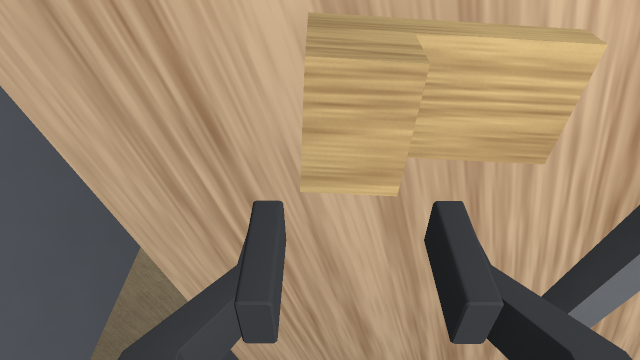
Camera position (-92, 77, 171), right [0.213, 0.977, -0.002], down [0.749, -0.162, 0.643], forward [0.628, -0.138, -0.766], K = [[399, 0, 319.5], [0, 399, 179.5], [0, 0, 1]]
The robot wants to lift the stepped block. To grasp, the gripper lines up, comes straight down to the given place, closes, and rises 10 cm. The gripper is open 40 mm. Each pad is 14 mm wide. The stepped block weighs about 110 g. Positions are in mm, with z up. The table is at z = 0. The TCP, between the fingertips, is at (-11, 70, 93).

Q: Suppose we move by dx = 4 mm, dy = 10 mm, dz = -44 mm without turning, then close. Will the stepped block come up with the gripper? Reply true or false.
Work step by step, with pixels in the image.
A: Open fingertips: (323, 139) and (432, 139)
Their height above the table: 49 mm
Way in: clear.
Between the pads: nothing. They close 4 mm short of it.
Answer: false

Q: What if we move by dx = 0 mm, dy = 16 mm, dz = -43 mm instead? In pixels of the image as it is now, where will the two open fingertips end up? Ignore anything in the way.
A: (337, 128) and (450, 128)
